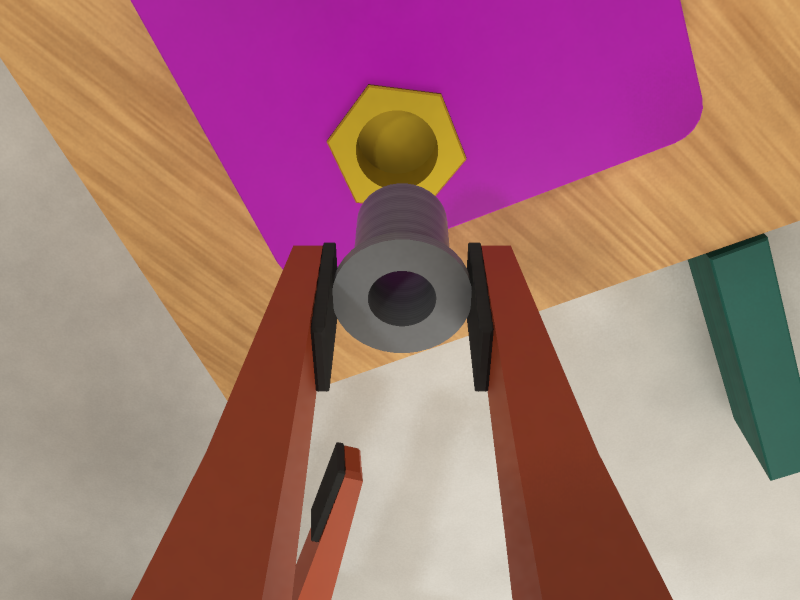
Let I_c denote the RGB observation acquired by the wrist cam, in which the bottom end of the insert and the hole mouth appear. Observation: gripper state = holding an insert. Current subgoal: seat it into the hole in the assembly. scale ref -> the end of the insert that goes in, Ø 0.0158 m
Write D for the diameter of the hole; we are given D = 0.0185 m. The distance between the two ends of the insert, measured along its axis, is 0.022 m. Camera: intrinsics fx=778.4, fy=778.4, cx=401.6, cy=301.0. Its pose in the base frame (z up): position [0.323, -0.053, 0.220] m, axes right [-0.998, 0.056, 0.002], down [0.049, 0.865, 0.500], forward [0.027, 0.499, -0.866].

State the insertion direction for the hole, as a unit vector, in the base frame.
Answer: [0.00, 0.00, -1.00]
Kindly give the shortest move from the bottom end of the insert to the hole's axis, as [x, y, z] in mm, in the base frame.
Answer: [1.2, 1.6, 0.0]
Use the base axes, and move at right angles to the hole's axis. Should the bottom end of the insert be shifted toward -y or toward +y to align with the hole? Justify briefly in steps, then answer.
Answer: Move to the right ≈ -1.1 mm, along [-1.00, 0.06, 0.00]
Move away from the viewer ≈ 1.7 mm, along [0.06, 1.00, 0.00]
y: -1.1 × 0.06 + 1.7 × 1.0 = 1.6 mm
Answer: +y
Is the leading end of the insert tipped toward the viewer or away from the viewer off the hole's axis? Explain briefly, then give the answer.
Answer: If it were straight, the insert would be seen about 24° from end-on
It's seen about 31° from end-on
Its rear end leans 31 - 24 = 7° away from the viewer, so its leading end points toward the viewer
Answer: Toward
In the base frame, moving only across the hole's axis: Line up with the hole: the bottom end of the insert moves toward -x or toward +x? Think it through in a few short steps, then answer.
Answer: Move to the right ≈ -1.1 mm, along [-1.00, 0.06, 0.00]
Move away from the viewer ≈ 1.7 mm, along [0.06, 1.00, 0.00]
x: -1.1 × -1.0 + 1.7 × 0.06 = 1.2 mm
Answer: +x
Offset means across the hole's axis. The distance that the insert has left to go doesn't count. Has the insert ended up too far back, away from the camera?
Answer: No
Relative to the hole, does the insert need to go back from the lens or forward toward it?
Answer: Back from the lens, 1.7 mm.
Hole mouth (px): (397, 151)
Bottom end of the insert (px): (402, 223)
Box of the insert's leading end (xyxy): [357, 183, 447, 261]
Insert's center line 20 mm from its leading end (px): (402, 289)
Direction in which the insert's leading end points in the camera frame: [0.00, -0.59, 0.81]
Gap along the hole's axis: 43.1 mm
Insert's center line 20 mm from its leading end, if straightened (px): (402, 277)
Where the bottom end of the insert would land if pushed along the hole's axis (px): (401, 143)
